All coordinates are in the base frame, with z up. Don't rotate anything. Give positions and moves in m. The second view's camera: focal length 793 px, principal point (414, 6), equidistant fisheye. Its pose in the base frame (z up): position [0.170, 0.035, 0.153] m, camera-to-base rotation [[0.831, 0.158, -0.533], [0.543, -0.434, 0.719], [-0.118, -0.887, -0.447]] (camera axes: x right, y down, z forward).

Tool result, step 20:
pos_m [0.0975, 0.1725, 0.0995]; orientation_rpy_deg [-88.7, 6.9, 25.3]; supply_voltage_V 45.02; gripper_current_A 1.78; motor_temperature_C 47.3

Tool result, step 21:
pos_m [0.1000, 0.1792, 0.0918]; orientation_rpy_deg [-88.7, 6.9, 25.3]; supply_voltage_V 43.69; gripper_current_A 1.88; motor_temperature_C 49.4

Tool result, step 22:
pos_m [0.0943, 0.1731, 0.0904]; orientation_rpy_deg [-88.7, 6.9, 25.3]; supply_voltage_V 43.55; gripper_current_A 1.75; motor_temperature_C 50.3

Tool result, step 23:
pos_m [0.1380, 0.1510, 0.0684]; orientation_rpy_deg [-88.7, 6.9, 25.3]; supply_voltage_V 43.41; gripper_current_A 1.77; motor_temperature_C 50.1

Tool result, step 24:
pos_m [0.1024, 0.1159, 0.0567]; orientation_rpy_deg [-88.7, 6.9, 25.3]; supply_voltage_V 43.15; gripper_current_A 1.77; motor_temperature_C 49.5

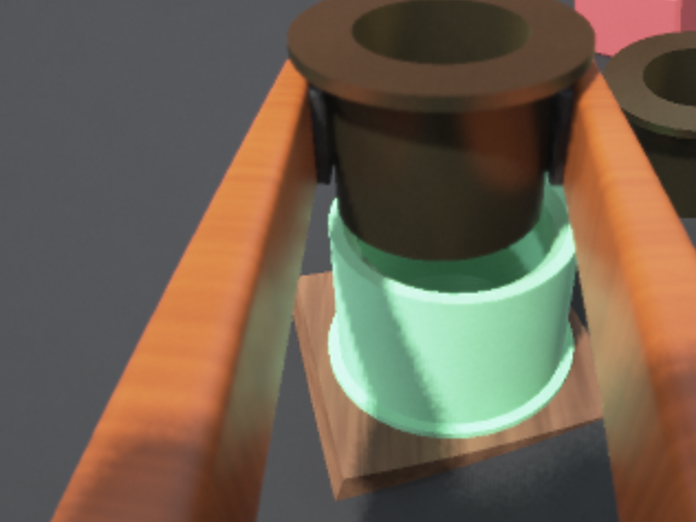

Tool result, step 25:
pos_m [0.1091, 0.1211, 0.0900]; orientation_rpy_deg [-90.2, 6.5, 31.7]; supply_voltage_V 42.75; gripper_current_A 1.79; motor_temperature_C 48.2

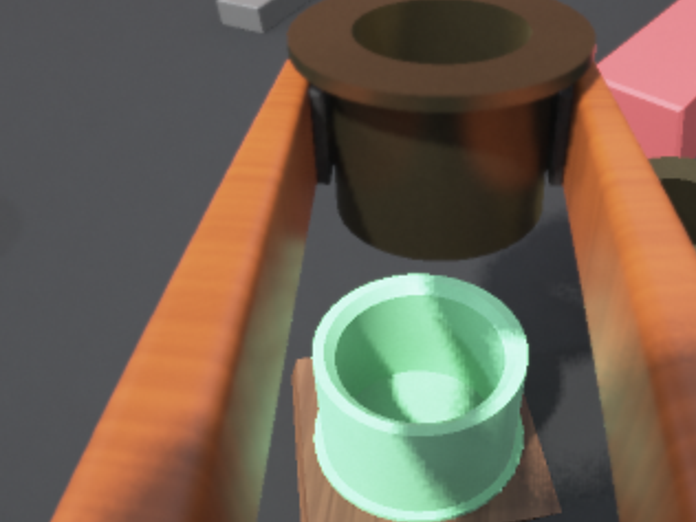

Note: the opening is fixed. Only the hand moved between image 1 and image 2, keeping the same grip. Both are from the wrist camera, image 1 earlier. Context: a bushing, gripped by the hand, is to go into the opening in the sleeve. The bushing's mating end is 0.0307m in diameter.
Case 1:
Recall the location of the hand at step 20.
[0.0975, 0.1725, 0.0995]
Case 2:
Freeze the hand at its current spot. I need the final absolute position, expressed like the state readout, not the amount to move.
[0.1091, 0.1211, 0.0900]
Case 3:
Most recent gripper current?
1.79 A
